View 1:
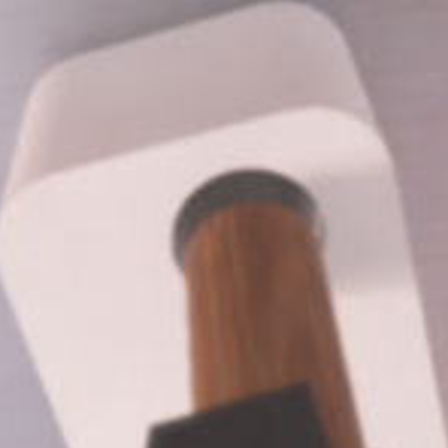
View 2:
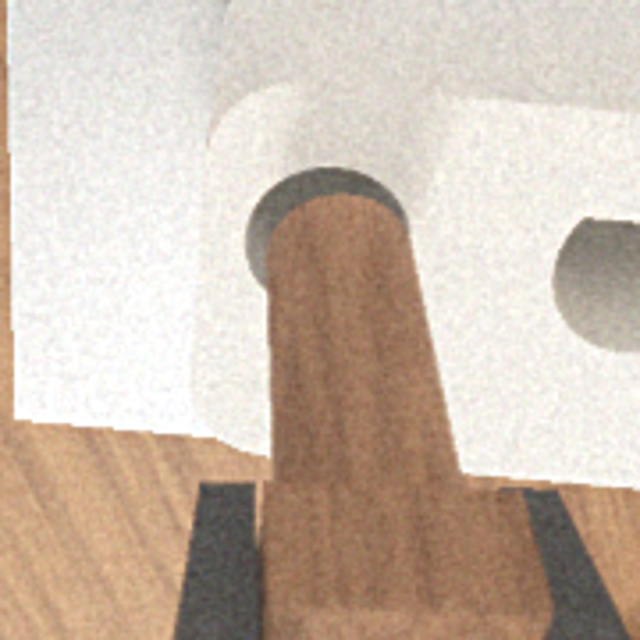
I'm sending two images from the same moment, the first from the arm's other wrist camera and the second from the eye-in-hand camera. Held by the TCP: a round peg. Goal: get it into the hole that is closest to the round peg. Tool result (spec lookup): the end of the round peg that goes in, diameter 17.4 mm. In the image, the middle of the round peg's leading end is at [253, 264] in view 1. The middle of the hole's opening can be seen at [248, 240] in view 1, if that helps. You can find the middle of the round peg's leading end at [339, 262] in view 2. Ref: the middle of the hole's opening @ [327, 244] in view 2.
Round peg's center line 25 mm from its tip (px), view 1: [268, 377]
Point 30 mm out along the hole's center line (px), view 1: [264, 364]
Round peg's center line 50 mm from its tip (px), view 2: [374, 546]
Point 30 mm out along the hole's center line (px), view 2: [332, 384]
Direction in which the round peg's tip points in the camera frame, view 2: [-0.01, -0.59, 0.81]
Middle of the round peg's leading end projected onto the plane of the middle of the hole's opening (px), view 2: [338, 244]
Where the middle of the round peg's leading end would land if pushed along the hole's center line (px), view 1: [251, 249]
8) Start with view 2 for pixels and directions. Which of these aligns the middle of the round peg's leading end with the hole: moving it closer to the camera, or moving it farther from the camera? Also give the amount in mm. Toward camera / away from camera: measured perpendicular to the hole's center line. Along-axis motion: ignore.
Closer, 0.1 mm
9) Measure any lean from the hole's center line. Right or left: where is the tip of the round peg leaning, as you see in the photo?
left
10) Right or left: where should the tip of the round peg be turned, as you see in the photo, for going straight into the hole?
right
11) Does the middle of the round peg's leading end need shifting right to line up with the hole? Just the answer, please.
No
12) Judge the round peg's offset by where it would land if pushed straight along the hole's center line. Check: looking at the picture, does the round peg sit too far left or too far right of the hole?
Too far right
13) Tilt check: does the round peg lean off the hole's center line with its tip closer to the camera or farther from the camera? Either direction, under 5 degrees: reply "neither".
neither
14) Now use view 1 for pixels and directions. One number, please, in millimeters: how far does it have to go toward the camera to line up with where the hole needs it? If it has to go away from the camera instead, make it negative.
+1.3 mm
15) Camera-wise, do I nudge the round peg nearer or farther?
nearer
